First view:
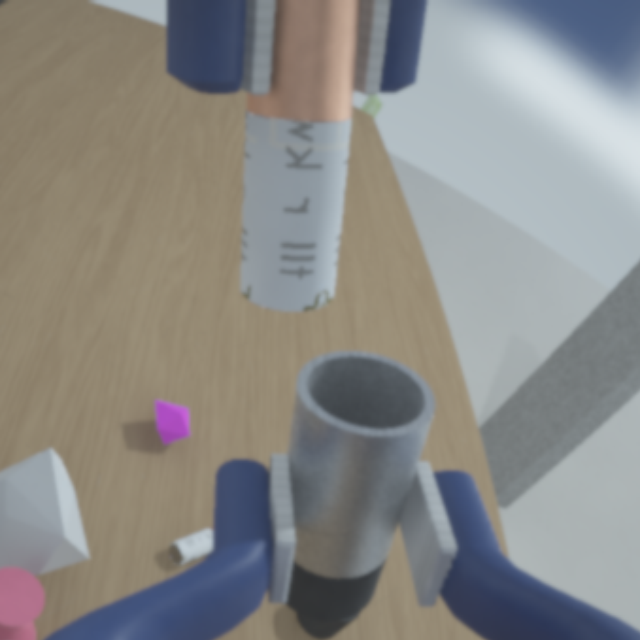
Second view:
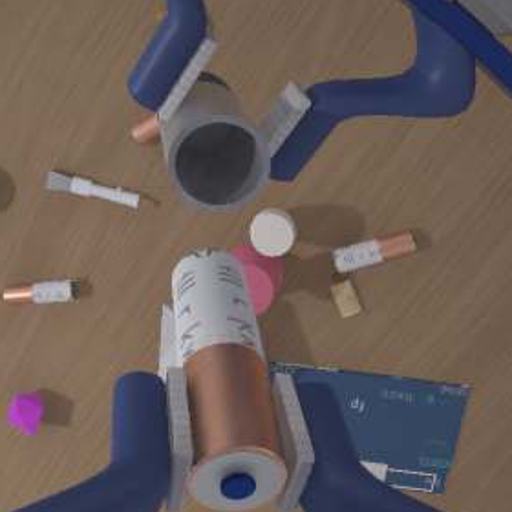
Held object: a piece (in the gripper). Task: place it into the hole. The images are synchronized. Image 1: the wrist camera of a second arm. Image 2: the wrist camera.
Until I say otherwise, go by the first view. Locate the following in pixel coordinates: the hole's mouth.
[366, 390]
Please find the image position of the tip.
[286, 293]
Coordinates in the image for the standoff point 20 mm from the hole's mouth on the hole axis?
[393, 256]
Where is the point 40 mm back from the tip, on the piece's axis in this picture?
[303, 31]
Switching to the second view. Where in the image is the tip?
[208, 279]
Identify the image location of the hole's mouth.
[219, 164]
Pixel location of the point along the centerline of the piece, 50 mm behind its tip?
[237, 482]
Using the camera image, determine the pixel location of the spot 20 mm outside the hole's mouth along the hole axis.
[236, 207]
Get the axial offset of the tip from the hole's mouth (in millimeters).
3.0 mm
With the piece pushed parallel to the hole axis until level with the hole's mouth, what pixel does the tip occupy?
[206, 271]
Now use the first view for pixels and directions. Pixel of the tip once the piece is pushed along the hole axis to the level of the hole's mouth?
[285, 309]
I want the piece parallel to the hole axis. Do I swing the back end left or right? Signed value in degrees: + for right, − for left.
2
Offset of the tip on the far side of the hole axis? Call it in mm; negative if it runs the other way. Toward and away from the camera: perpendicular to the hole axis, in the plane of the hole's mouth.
18.2
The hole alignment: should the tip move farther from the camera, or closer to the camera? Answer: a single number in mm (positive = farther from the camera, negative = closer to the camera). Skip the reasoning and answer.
-18.2
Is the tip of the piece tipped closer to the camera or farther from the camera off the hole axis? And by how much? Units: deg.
Closer, 3°
